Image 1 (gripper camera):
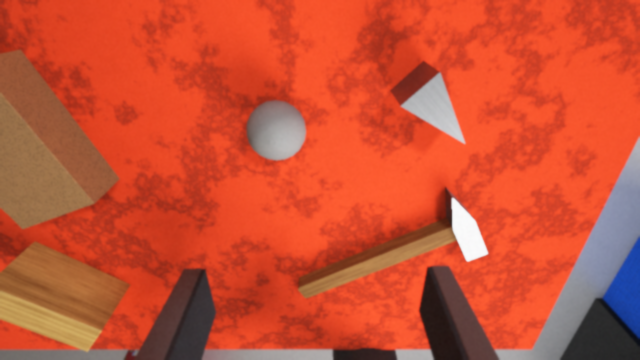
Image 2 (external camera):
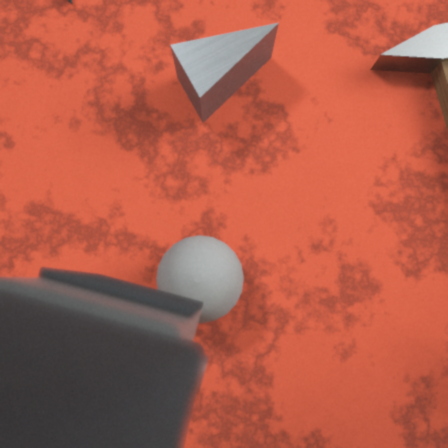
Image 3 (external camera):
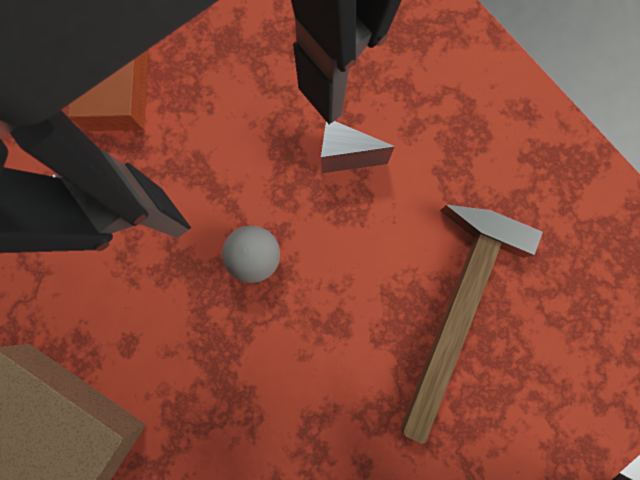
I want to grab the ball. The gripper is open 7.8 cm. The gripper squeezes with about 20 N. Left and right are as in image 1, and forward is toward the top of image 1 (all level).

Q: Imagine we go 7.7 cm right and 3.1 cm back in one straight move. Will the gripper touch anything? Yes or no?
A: No
